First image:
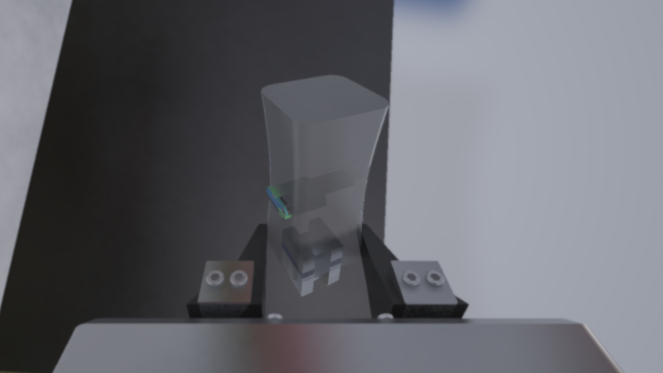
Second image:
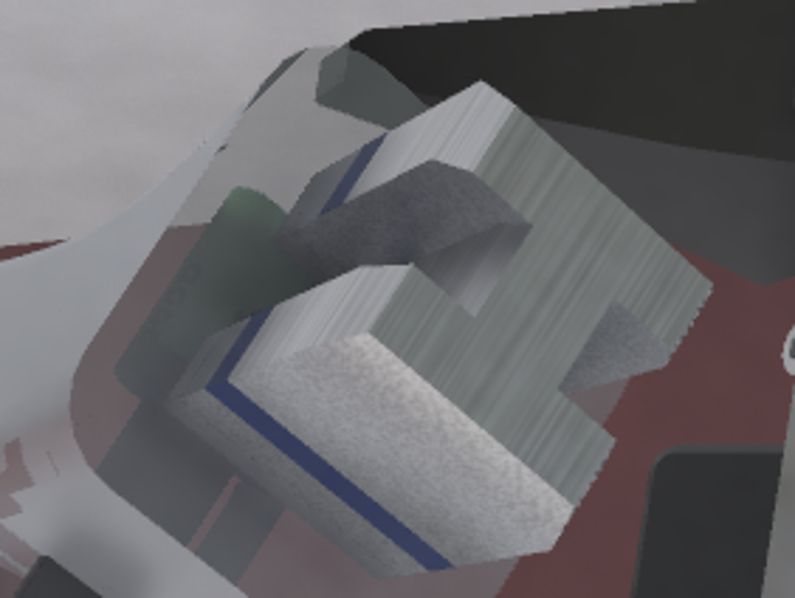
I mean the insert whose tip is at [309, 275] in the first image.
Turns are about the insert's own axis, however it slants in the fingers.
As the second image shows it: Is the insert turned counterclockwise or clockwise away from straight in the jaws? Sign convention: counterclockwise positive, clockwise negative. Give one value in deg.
-25
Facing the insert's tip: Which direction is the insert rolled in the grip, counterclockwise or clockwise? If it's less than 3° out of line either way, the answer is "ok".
Clockwise
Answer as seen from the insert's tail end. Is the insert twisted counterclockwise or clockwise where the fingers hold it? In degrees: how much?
Counterclockwise, 25°
